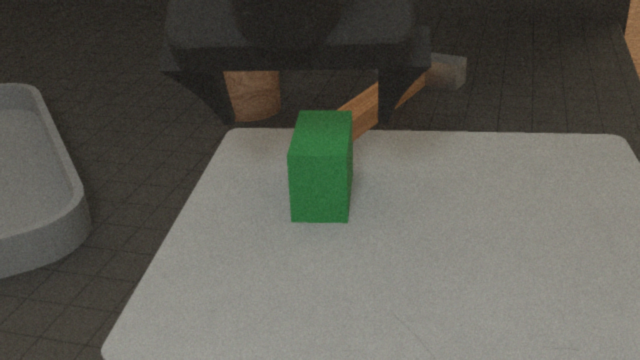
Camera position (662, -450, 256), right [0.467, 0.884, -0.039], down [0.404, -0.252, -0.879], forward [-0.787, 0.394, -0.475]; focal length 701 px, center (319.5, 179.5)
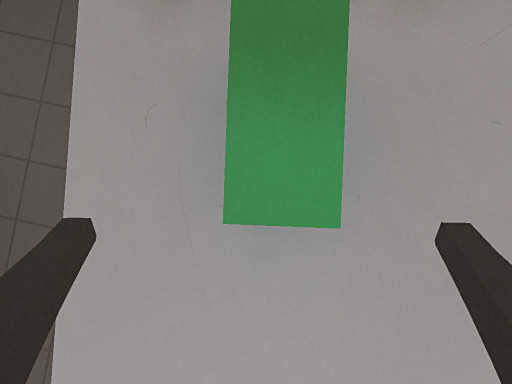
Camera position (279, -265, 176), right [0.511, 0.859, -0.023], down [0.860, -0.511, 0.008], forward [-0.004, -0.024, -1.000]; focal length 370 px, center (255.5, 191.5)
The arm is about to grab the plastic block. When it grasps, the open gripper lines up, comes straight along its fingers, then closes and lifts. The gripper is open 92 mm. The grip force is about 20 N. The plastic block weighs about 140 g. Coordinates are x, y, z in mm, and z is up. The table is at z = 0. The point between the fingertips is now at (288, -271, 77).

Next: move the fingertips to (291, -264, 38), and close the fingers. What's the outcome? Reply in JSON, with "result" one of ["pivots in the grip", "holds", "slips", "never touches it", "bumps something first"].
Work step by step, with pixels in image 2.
Open fingertips: (162, 214) and (410, 217)
Their height above the table: 38 mm
Way in: clear.
The fingers overlap it by 11 mm from their tips.
Width at the pads: 38 mm
Once gripped, the pads press on it head-on.
Weight: about 140 g
Center of mass: (282, 124)
The pads can hold that.
Answer: {"result": "holds"}

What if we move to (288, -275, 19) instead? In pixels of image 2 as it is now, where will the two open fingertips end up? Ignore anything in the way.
(148, 217) and (365, 220)

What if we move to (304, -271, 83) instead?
(113, 283) and (483, 289)
